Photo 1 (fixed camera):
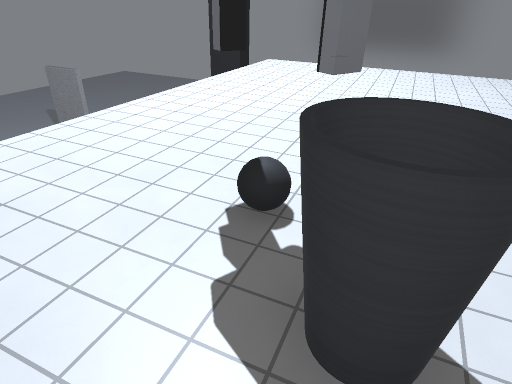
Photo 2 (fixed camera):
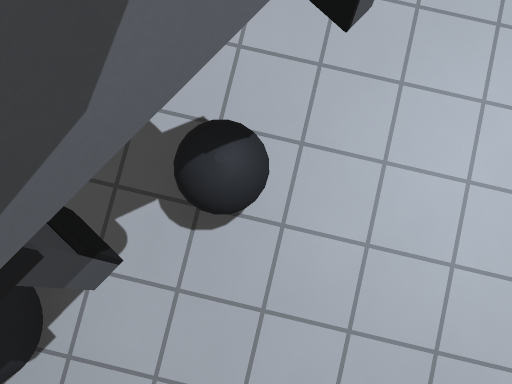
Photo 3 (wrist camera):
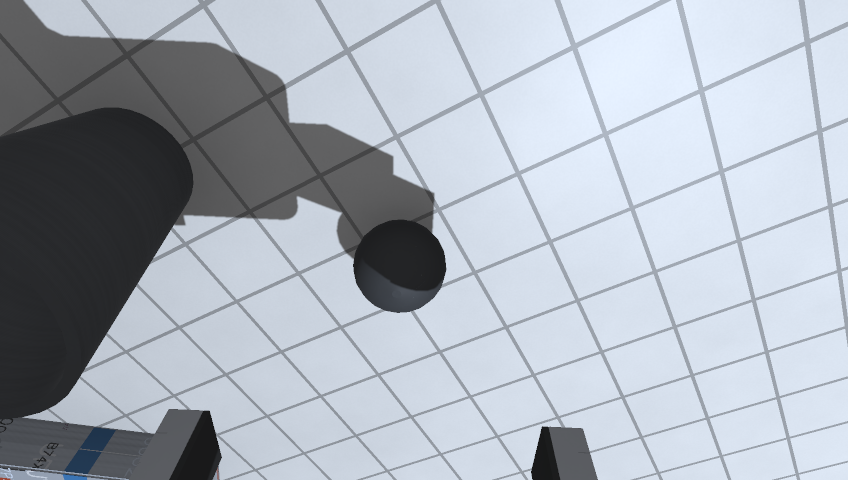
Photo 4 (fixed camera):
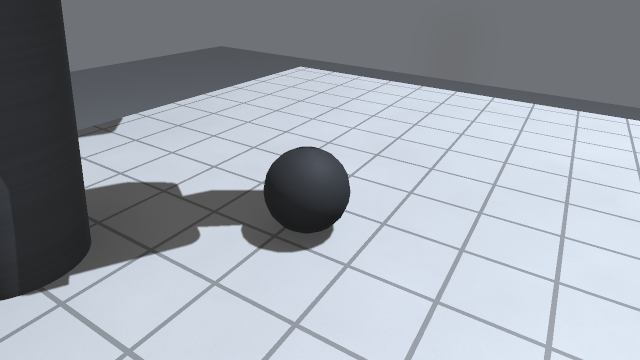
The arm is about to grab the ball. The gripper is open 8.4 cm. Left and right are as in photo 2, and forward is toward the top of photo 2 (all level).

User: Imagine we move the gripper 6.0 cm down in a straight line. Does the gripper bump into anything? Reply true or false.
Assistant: false
